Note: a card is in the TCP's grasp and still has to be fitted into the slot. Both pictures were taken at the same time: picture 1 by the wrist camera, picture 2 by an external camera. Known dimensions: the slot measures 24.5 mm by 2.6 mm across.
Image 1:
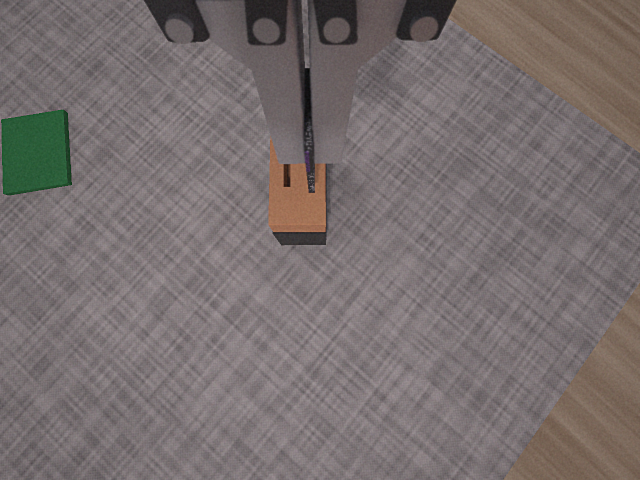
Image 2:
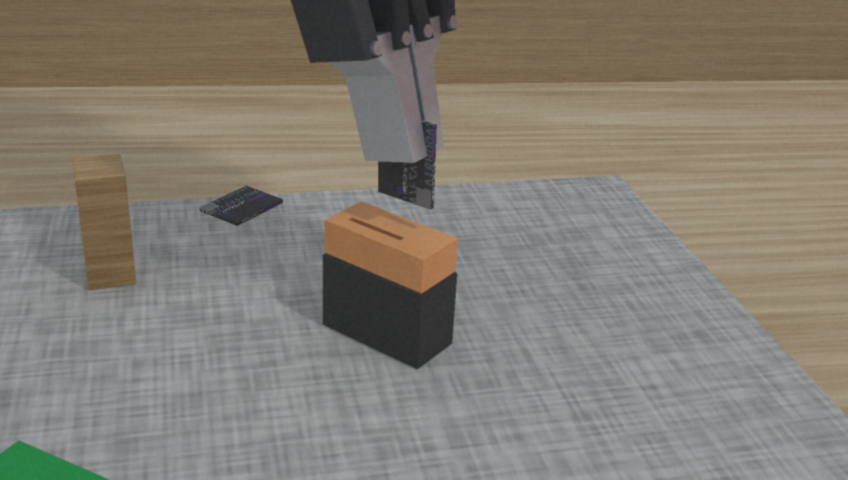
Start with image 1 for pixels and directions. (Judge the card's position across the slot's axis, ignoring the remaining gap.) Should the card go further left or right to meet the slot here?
left
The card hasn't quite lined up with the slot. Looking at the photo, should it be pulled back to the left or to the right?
It should be pulled back to the left.
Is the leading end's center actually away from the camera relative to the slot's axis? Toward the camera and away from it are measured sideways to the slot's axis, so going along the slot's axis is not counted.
no
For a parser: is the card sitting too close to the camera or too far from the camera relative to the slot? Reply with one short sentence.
It is too close to the camera.
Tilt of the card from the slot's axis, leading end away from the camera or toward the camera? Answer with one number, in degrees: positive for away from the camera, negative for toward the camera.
-1
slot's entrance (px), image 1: (287, 156)
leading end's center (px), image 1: (311, 160)
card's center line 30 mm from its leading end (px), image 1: (308, 113)
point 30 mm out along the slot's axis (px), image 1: (277, 114)
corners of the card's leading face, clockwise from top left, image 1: (308, 128), (314, 128), (314, 193), (308, 193)
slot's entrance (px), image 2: (375, 228)
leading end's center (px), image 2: (405, 200)
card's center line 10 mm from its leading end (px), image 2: (406, 174)
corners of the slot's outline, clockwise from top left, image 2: (347, 219), (351, 217), (404, 237), (399, 240)
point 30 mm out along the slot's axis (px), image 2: (377, 152)
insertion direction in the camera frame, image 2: [-0.05, 0.88, 0.47]
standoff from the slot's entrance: 9.9 mm
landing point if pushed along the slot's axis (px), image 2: (404, 224)
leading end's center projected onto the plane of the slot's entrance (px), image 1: (312, 170)
